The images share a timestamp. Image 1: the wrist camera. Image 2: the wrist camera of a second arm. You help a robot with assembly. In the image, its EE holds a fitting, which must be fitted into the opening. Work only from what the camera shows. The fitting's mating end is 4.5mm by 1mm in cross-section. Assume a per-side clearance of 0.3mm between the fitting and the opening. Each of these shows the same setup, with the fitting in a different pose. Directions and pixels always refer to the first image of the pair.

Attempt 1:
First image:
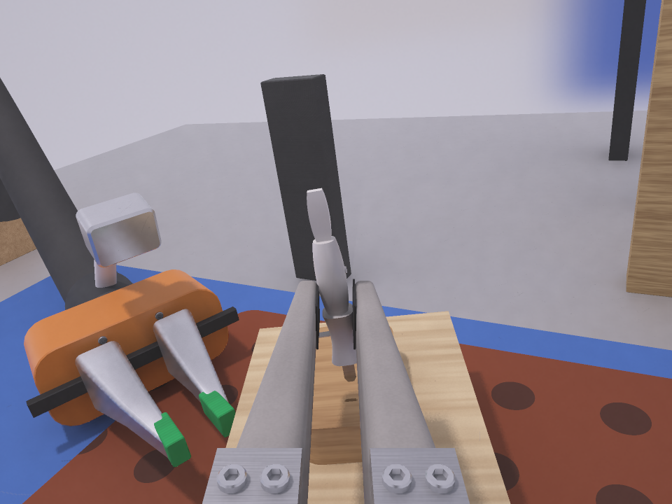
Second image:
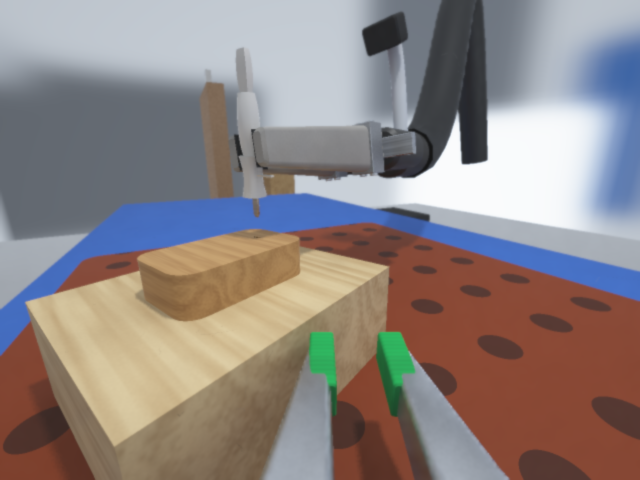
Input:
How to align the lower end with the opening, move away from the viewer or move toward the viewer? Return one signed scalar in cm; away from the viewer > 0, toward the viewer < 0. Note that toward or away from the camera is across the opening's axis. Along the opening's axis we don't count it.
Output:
0.17

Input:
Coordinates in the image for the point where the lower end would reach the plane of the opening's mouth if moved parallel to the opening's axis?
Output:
(354, 402)

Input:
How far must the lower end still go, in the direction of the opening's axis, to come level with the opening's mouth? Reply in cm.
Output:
1.06 cm

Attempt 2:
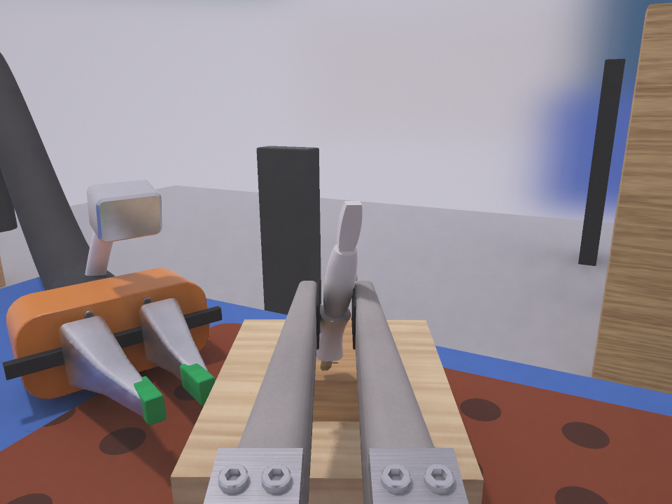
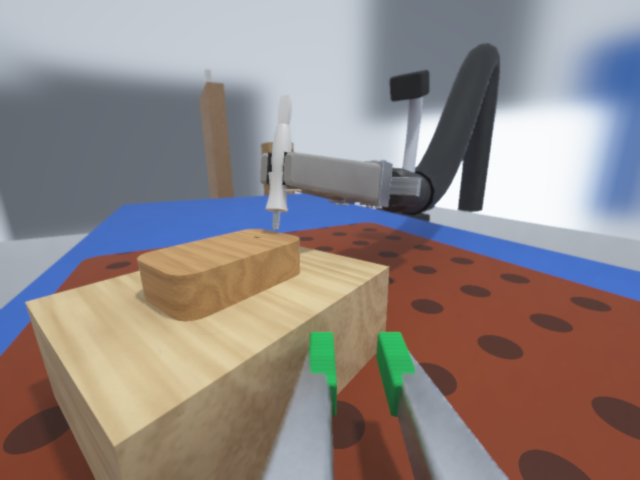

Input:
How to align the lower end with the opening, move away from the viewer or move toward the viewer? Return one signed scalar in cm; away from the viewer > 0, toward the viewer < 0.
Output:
1.02

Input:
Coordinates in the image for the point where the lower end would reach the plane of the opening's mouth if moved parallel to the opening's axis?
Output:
(325, 375)

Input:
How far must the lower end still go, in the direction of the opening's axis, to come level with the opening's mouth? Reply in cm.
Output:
0.23 cm

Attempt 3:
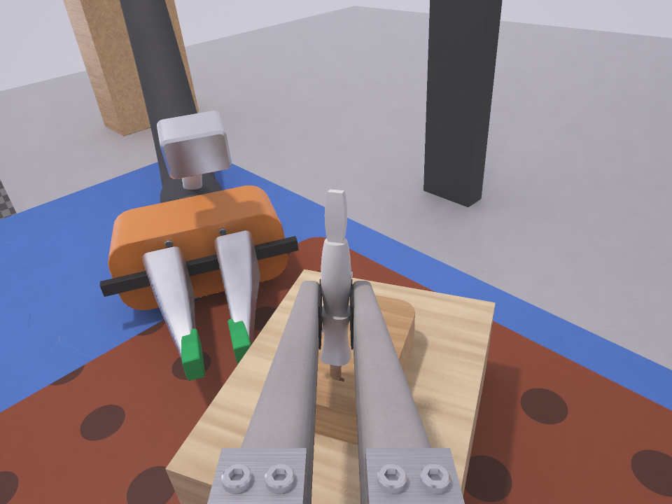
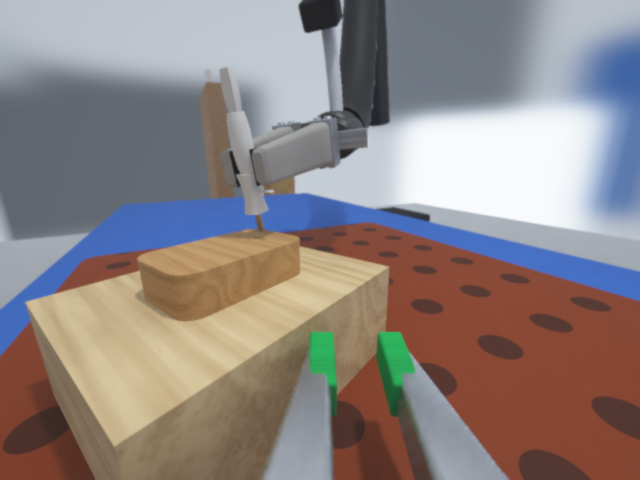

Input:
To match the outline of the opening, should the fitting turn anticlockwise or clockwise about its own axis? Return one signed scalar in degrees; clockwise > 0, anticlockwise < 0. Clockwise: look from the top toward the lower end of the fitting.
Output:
5

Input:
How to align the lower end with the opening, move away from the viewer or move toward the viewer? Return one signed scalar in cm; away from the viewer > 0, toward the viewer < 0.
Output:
0.28

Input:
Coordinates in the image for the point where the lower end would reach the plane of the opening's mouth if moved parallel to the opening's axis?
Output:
(336, 384)

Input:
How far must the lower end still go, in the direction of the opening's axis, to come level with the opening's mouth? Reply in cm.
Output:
0.28 cm

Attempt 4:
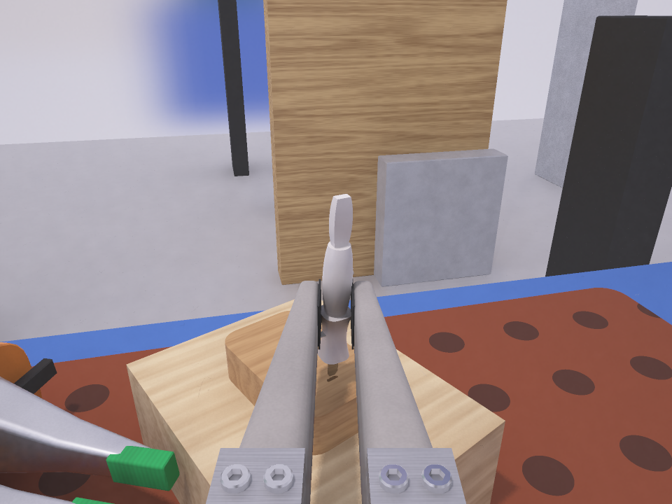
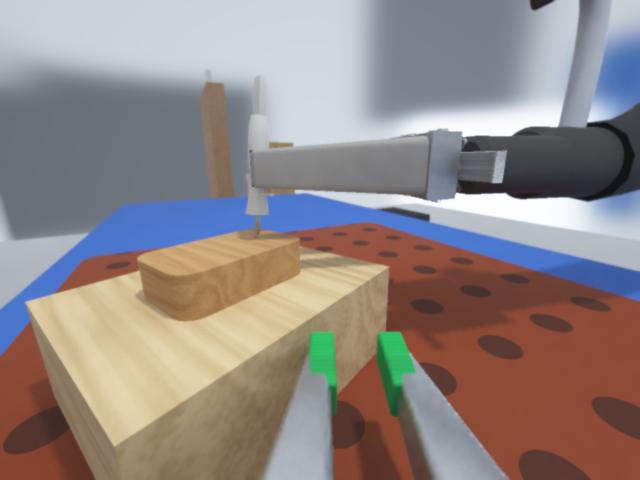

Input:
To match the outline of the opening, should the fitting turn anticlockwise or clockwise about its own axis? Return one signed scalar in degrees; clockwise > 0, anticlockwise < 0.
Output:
-10

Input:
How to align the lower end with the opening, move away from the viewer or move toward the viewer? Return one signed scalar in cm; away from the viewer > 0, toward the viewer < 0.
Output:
-0.01

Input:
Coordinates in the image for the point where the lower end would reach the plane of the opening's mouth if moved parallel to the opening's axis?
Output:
(331, 378)

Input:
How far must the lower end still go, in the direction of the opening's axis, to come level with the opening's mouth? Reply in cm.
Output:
0.16 cm
